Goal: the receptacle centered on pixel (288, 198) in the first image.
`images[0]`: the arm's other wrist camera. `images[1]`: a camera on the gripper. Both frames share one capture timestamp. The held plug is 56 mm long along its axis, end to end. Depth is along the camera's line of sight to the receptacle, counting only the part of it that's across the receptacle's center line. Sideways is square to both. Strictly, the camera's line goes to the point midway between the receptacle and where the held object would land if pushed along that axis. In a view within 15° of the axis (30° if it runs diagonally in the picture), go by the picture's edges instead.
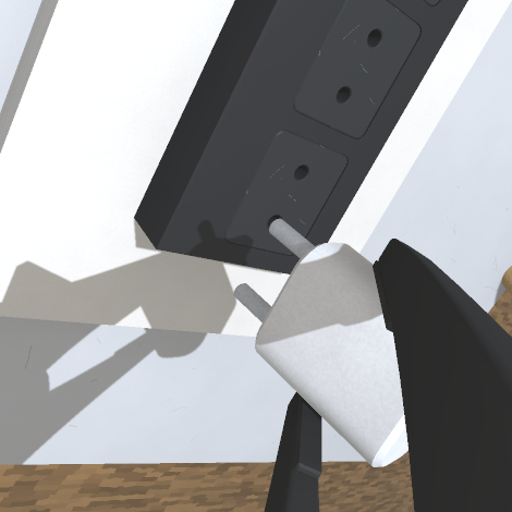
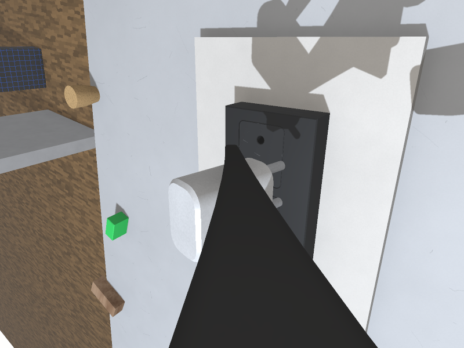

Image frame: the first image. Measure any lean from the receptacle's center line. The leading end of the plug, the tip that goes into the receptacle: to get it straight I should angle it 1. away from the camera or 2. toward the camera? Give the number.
1
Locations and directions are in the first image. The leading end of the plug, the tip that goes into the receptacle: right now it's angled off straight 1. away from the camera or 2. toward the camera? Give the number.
2
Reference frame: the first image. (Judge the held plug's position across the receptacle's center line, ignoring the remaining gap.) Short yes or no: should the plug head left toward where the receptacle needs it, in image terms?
No
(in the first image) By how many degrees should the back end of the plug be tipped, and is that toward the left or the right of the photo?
5°, toward the left.
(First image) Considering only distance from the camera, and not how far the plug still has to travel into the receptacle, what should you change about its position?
Move it farther from the camera
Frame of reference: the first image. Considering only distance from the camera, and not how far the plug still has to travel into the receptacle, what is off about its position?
It is too close to the camera
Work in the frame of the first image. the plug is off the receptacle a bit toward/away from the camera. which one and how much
toward, 31.9 mm
